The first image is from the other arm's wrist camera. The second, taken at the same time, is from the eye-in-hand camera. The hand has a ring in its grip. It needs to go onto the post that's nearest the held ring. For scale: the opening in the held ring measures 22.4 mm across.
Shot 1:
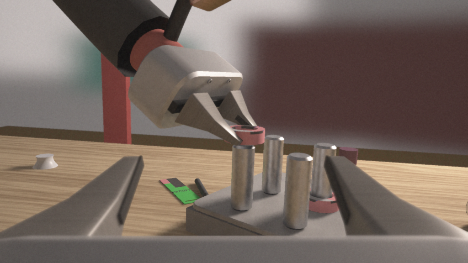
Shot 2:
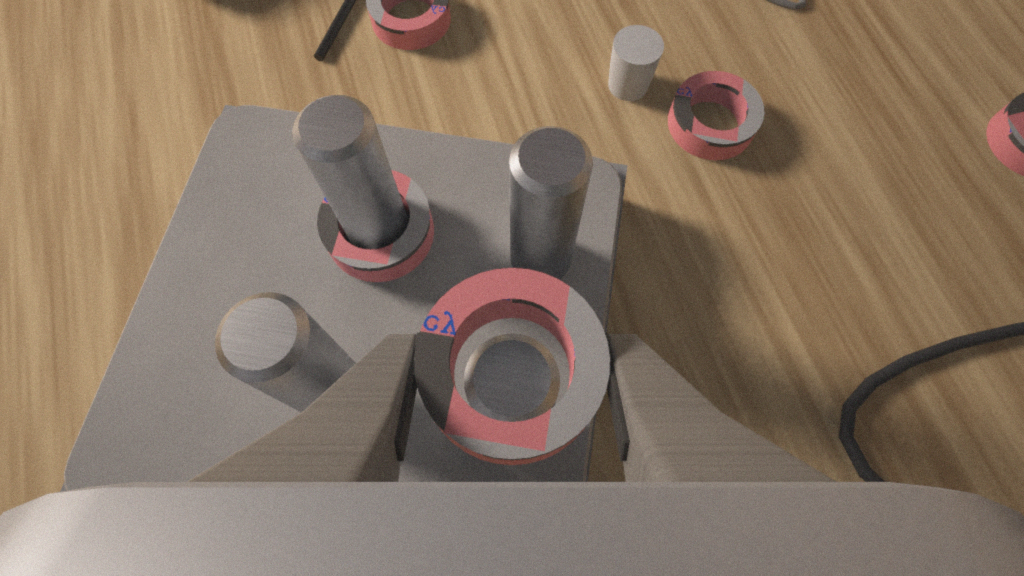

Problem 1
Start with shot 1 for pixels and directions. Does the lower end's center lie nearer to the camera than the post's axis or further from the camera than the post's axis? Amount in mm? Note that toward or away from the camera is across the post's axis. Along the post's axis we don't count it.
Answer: 0 mm

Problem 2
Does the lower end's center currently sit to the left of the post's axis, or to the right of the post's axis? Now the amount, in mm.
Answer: 0 mm
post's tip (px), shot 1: [243, 144]
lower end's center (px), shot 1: [244, 141]
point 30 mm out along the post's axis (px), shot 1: [245, 109]
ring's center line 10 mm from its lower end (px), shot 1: [244, 129]
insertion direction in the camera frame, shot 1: [-0.03, 0.98, 0.18]
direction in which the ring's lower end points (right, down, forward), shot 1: [-0.03, 0.98, 0.18]
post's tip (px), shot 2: [511, 377]
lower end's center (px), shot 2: [511, 372]
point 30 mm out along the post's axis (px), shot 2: [511, 332]
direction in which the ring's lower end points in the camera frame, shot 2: [0.00, 0.36, 0.93]
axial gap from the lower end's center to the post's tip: 3 mm
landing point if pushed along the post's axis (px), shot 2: [511, 376]
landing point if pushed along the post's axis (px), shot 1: [244, 144]

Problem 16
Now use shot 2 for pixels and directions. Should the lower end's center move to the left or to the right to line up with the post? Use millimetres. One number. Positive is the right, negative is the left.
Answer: 0
